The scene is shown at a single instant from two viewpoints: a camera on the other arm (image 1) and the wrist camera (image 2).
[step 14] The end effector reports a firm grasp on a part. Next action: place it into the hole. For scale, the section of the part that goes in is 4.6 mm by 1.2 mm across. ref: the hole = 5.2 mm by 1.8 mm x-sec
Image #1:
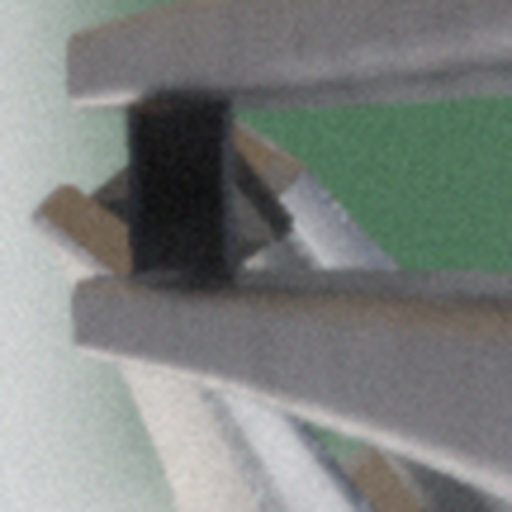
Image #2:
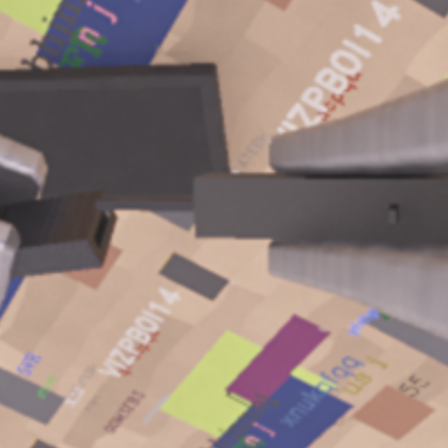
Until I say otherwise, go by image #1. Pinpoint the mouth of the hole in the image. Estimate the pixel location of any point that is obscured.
(179, 191)
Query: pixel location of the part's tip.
(263, 205)
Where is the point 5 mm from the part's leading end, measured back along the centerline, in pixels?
(244, 206)
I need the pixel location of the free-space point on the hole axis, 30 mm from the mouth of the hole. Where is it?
(178, 191)
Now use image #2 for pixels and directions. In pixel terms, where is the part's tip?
(101, 202)
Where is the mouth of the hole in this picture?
(102, 228)
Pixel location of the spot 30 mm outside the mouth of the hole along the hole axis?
(353, 194)
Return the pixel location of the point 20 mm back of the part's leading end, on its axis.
(276, 205)
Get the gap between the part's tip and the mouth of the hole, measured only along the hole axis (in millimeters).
2.2
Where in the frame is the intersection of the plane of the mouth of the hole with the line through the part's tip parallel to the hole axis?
(84, 205)
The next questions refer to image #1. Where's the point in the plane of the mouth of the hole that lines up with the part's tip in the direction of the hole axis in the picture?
(265, 205)
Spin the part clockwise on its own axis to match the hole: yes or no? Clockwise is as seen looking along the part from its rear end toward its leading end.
No
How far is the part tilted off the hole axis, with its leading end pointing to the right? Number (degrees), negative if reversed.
+11
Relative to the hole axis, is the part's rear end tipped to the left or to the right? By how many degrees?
11 degrees left
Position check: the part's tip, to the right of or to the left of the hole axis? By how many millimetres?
4.8 mm right
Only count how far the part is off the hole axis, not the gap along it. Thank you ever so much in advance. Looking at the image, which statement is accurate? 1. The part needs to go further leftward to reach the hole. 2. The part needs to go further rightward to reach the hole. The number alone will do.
1
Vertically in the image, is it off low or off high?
Low
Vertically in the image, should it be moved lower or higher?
Higher
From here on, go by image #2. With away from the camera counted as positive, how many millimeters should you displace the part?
3.9 mm
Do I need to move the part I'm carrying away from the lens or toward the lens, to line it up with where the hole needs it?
I need to move it away from the lens.
